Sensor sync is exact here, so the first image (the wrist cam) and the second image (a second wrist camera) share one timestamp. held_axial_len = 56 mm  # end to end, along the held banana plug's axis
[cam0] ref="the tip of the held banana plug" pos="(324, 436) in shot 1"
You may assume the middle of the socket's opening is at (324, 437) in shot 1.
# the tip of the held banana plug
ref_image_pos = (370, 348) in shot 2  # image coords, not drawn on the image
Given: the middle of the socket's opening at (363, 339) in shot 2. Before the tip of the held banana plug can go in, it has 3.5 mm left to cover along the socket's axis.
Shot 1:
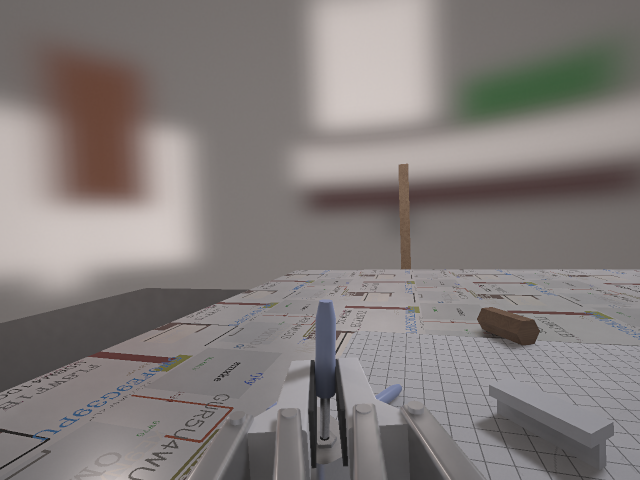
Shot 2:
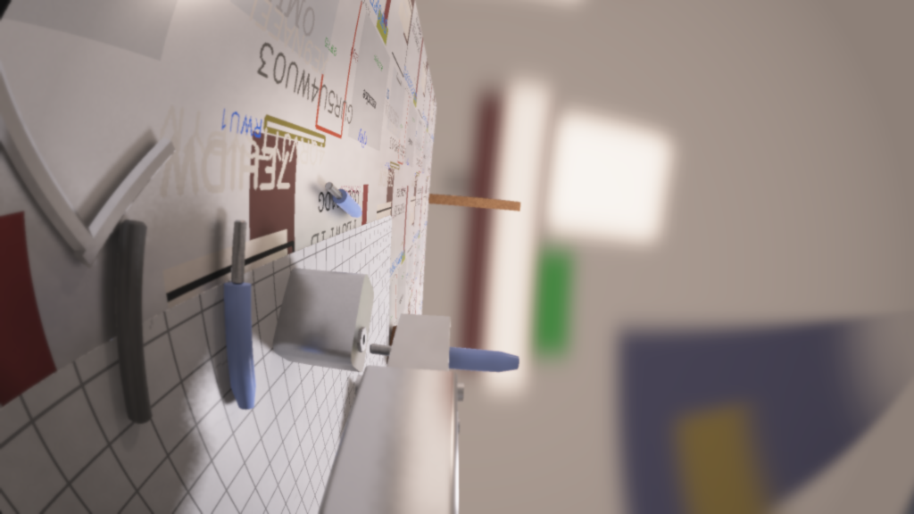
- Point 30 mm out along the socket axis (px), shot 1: (322, 368)
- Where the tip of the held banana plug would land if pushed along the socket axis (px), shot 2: (361, 347)
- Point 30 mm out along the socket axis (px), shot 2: (441, 346)
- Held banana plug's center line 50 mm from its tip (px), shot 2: (502, 361)
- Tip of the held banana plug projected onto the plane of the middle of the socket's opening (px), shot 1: (325, 444)
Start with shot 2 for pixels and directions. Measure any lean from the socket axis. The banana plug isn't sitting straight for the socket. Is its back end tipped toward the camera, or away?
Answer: Away
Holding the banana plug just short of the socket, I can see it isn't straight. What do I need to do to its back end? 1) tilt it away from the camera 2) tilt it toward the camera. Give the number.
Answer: 2
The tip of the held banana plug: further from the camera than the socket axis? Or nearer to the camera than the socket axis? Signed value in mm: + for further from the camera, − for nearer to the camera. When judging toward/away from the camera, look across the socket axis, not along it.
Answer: -3.1
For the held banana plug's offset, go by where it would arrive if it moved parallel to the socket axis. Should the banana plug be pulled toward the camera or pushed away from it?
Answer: pushed
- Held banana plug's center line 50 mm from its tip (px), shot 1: (325, 315)
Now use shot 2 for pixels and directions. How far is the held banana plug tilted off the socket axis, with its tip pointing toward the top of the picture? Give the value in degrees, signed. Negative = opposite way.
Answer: 1.8
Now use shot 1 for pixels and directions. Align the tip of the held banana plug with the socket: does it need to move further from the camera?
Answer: Yes
